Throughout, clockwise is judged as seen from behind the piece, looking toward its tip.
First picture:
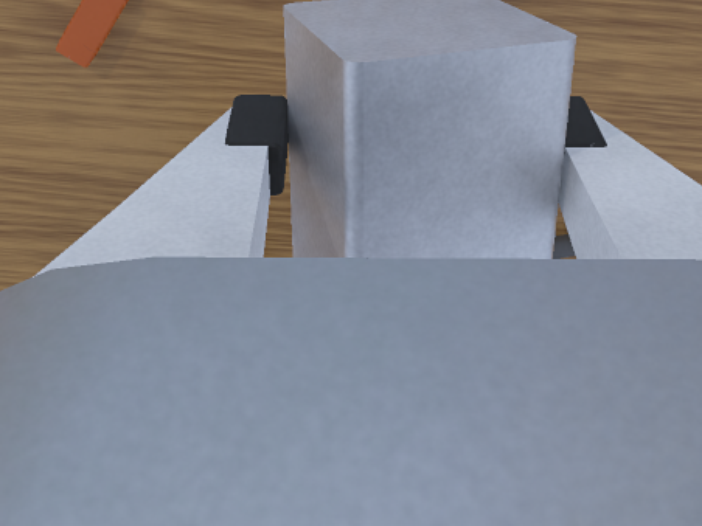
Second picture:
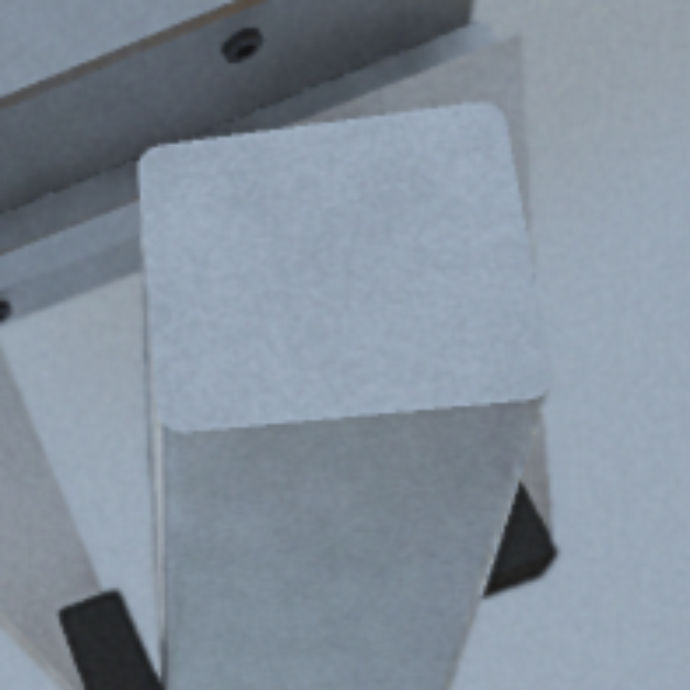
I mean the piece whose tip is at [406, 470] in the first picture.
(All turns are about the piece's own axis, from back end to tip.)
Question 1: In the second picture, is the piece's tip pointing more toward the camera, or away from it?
Toward

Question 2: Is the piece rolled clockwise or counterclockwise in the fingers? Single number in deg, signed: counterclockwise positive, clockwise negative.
18

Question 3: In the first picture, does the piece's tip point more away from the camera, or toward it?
Away
